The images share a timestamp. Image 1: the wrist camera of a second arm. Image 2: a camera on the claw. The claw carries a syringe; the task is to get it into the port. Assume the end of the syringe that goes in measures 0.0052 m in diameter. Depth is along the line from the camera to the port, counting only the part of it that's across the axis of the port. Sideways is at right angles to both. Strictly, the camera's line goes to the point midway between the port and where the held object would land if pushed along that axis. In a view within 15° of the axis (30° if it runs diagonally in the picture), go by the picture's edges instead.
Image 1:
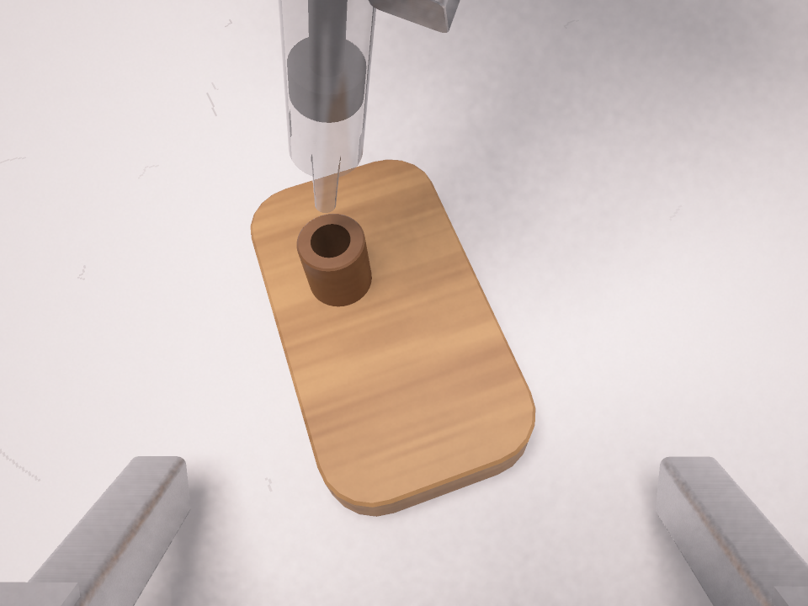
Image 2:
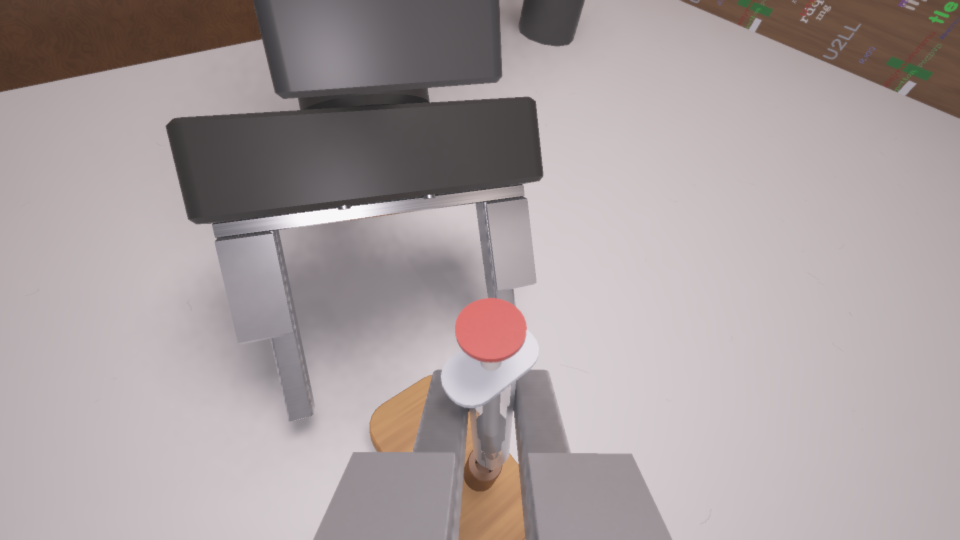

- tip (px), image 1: (325, 203)
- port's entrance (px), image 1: (330, 240)
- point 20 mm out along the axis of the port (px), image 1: (313, 177)
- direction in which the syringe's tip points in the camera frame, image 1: [-0.11, 0.42, 0.90]
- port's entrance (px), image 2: (485, 462)
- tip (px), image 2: (491, 464)
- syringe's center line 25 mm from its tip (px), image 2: (491, 441)
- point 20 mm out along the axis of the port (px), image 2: (494, 446)
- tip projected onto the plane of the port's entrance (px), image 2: (487, 470)
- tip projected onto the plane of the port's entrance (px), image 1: (331, 228)
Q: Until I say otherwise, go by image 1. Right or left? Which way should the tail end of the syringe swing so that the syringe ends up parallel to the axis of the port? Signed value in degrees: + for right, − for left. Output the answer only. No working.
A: -8
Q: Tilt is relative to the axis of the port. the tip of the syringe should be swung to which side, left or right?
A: right
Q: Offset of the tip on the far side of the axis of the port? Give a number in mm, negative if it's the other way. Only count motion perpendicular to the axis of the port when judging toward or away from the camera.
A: 3.0
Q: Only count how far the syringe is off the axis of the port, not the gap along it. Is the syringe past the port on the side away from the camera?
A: Yes
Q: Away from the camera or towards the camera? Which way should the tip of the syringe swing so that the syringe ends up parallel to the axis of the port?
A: towards
